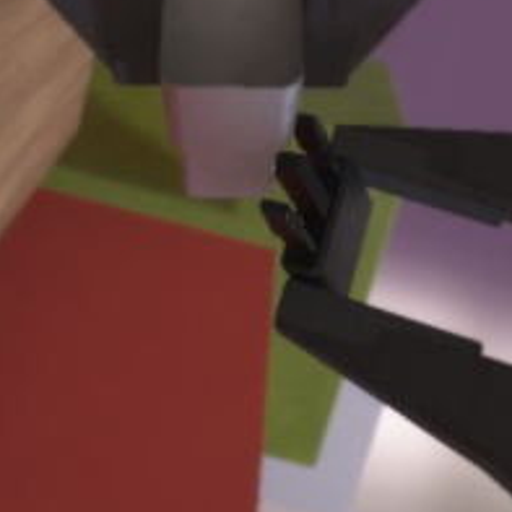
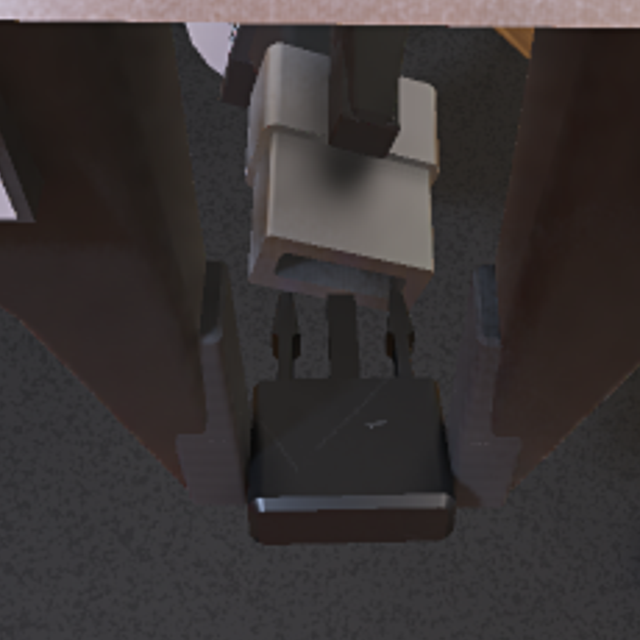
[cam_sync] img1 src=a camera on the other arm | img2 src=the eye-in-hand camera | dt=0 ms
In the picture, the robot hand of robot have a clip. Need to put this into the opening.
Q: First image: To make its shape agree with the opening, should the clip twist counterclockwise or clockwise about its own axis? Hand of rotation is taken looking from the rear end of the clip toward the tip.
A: clockwise

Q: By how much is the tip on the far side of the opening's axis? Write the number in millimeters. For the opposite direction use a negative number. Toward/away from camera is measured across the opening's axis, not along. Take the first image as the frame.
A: -2.0

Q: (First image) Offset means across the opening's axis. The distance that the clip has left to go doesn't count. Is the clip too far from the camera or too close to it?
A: Too close to the camera, by 2.0 mm.

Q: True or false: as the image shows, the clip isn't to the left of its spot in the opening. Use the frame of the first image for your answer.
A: True

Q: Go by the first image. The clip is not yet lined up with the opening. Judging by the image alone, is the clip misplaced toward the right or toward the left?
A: Toward the right

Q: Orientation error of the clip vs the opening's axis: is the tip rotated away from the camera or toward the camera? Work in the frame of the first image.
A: away

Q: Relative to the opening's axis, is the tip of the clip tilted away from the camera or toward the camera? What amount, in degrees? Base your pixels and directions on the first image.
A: 2 deg away

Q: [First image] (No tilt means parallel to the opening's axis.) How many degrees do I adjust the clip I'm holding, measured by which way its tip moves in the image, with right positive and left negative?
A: 18°

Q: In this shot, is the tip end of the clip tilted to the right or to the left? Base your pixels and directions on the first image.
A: It's tilted to the left.

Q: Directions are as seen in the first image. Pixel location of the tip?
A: [288, 161]

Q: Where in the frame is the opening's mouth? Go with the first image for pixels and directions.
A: [229, 110]

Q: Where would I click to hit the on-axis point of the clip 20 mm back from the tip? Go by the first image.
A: [317, 210]

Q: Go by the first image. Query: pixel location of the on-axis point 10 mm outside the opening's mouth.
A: [228, 137]

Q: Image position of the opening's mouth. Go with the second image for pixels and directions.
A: [340, 277]

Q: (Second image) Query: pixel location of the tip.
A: [341, 305]

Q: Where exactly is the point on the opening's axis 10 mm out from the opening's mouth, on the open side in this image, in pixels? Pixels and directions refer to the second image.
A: [340, 332]

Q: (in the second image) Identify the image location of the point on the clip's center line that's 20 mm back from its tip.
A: [346, 402]

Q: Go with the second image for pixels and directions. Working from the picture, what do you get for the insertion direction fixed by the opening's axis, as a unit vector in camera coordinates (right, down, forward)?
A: [0.00, -0.89, 0.46]

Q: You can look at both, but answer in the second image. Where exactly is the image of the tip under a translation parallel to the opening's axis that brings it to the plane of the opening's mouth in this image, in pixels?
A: [341, 235]

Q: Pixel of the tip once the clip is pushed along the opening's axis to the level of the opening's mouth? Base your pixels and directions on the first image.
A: [293, 130]

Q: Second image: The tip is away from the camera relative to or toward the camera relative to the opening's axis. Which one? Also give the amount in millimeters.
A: 9.6 mm toward
